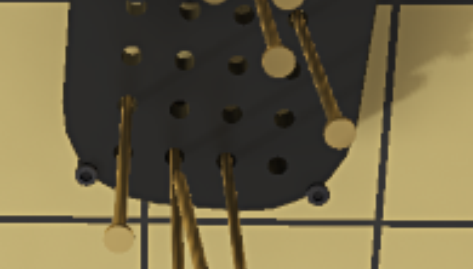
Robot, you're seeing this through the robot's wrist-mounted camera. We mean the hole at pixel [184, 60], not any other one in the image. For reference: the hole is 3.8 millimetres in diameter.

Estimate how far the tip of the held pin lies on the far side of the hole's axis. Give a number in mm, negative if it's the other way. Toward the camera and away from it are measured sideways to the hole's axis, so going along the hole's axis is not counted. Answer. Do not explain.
+7.4
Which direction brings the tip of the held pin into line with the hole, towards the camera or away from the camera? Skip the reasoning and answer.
Towards
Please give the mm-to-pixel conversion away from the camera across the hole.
5.2
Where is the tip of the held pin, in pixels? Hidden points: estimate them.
[177, 170]
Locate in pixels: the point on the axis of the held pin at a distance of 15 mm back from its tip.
[187, 214]
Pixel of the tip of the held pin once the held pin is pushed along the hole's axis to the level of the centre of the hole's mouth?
[174, 99]
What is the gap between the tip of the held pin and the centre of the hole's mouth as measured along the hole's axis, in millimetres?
29.6
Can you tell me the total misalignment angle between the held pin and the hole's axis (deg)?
5.0
